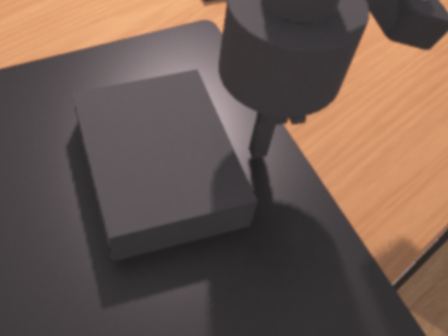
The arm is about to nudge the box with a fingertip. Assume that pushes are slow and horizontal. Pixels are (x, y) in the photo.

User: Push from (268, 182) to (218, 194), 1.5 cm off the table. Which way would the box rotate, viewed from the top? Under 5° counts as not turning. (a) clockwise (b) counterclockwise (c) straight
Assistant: a
